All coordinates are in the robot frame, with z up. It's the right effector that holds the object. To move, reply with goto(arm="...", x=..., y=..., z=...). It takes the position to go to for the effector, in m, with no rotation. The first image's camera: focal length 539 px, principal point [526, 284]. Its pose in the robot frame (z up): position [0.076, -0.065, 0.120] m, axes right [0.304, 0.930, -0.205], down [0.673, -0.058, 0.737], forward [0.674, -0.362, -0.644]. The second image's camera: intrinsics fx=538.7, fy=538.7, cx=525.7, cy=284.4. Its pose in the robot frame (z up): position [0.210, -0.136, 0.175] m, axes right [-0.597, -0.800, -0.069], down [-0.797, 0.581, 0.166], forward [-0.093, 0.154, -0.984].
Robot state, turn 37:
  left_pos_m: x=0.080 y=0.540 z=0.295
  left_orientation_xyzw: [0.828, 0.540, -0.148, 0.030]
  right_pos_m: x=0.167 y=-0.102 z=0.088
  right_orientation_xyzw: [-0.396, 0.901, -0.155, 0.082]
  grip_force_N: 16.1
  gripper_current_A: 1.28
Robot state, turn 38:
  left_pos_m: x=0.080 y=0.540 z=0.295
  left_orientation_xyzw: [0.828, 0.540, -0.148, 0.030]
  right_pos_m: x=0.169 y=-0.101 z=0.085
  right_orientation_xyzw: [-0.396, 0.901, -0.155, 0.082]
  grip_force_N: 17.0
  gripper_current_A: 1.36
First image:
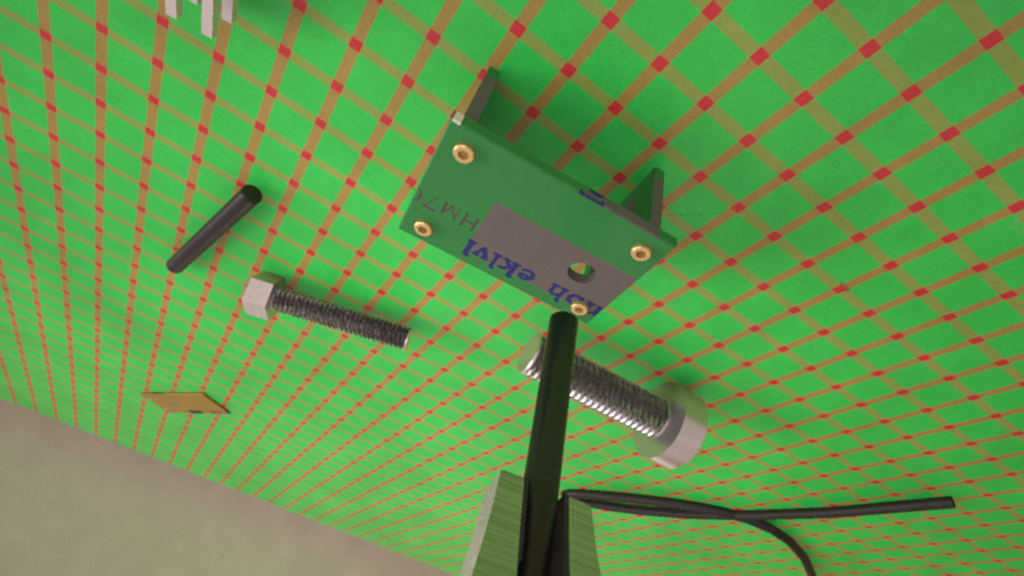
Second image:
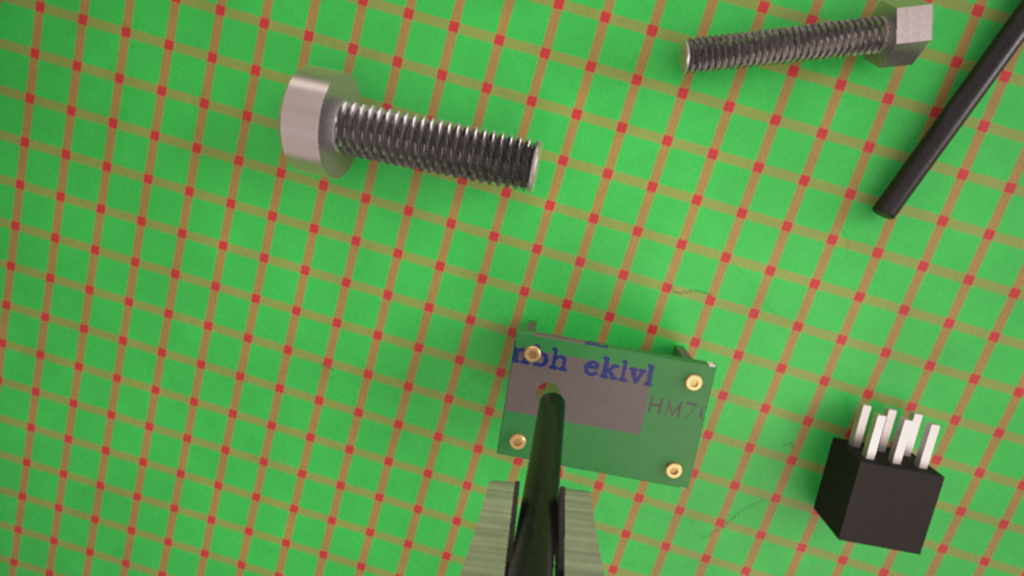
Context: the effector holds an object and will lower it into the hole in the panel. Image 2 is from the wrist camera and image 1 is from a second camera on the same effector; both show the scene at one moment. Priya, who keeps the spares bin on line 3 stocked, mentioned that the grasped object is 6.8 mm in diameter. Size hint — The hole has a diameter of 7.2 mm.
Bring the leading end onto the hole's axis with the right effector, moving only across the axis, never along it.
goto(arm="right", x=0.168, y=-0.098, z=0.085)
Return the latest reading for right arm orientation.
[-0.396, 0.901, -0.155, 0.082]
